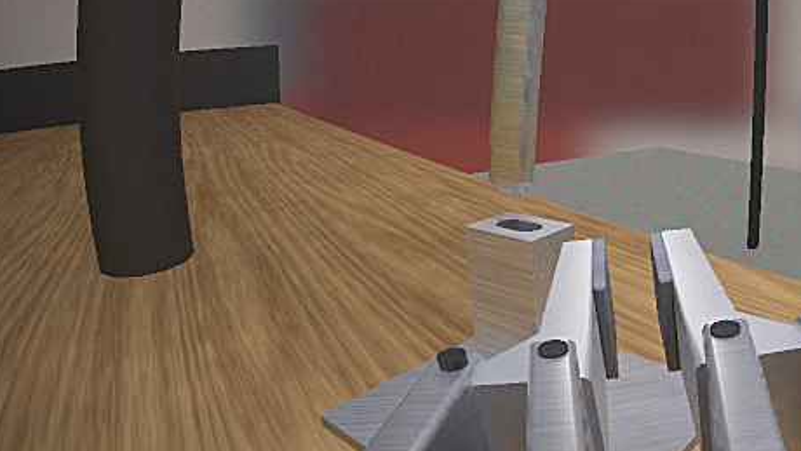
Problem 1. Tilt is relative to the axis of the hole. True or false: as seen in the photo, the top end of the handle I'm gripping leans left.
False

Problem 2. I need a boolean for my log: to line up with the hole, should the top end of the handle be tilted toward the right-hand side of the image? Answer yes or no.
no

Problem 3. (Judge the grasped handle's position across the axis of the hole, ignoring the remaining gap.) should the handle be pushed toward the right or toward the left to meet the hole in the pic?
toward the right

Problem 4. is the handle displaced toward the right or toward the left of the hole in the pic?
toward the left

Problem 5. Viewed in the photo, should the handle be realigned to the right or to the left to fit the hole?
Right
